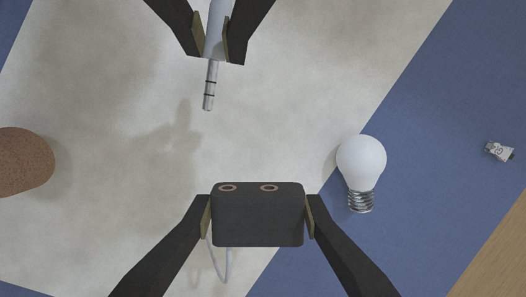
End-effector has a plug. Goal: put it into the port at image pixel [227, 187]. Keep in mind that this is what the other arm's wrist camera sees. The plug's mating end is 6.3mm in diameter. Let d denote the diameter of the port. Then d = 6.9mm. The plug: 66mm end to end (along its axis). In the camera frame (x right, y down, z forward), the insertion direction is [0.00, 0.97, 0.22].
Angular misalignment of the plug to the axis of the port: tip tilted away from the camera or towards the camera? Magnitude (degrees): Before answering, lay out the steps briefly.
If it were straight, the plug would be seen about 84° from end-on
It's seen about 86° from end-on
Its back end leans 86 - 84 = 2° away from the camera, so its tip points towards the camera
=> 2 degrees towards

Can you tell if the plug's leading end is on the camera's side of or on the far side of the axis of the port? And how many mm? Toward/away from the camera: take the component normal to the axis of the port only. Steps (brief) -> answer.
Tip at [206, 110], port at [227, 187]
Gap along the axis ≈ 47.4 mm
Pushed straight in, it lands at [210, 186]
Its miss has a component of 2.4 px away from the camera
Scale that way ≈ 0.55 px/mm
Offset = 2.4 / 0.55 = 4.4 mm
=> 4.4 mm to the far side

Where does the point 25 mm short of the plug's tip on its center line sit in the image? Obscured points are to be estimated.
[212, 68]

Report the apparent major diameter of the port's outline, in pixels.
11

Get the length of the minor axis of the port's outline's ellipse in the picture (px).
4

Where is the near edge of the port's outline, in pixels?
[227, 189]

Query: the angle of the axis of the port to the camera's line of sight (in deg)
70

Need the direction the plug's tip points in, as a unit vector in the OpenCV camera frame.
[-0.17, 0.97, 0.17]
